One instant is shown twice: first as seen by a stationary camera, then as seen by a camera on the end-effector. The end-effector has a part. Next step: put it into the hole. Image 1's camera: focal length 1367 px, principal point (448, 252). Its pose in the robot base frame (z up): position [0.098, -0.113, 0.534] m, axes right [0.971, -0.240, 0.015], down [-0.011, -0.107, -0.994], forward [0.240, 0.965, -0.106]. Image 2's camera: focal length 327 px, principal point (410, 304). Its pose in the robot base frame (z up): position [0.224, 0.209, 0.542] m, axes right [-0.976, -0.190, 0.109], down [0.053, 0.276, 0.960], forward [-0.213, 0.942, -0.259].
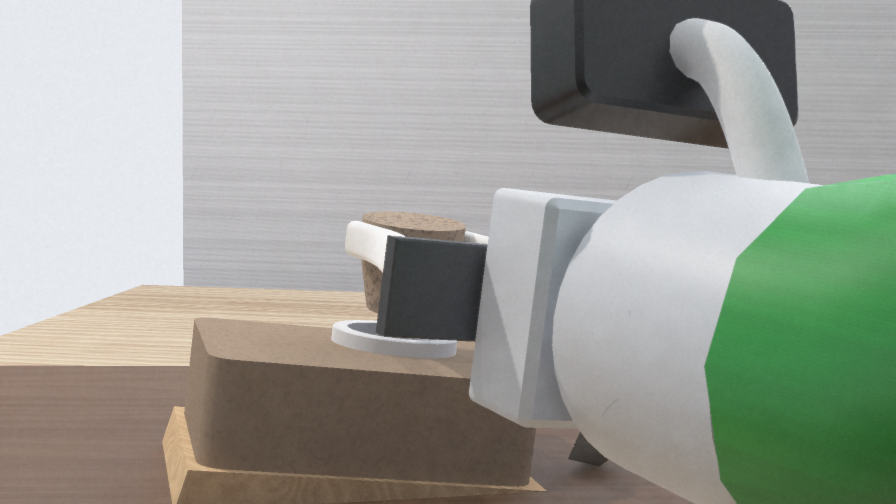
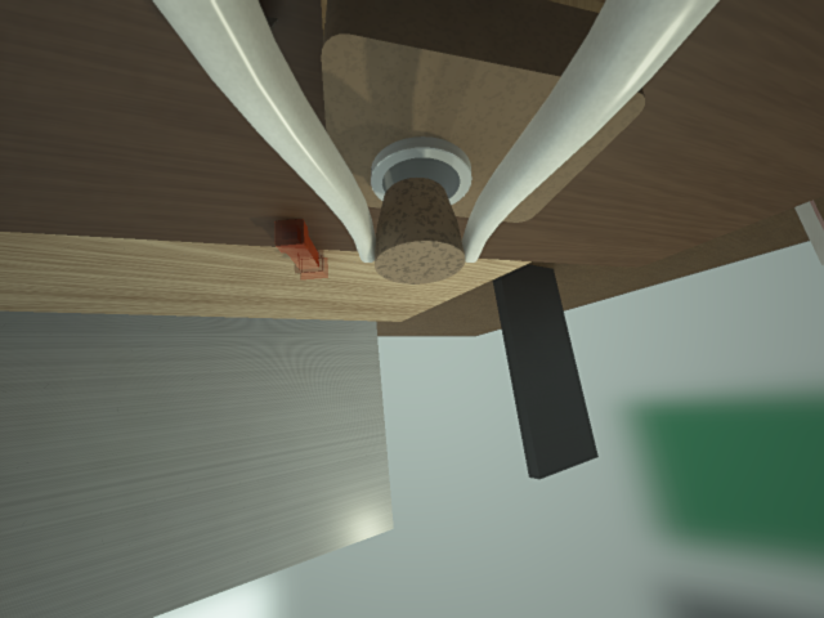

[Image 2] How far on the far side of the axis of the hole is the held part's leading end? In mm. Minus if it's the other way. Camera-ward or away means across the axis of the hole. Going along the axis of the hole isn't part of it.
-0.2
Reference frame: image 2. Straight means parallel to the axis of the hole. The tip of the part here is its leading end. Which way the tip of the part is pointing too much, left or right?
It points too much to the left.
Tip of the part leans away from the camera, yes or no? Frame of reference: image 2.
Yes
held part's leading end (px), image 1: (405, 309)
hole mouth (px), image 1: (395, 331)
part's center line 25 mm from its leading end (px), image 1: (413, 235)
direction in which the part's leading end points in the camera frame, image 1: [-0.11, 0.98, 0.18]
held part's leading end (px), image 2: (415, 200)
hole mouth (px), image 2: (420, 185)
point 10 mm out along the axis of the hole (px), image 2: (421, 206)
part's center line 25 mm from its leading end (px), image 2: (419, 254)
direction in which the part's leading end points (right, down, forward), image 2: [-0.06, -0.93, 0.36]
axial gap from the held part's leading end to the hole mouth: 7.2 mm
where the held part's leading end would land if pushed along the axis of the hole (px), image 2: (415, 184)
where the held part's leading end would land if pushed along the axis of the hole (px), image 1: (402, 331)
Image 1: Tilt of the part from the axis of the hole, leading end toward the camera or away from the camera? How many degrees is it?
away, 6 degrees
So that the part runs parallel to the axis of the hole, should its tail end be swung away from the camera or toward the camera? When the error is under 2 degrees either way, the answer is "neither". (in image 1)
away
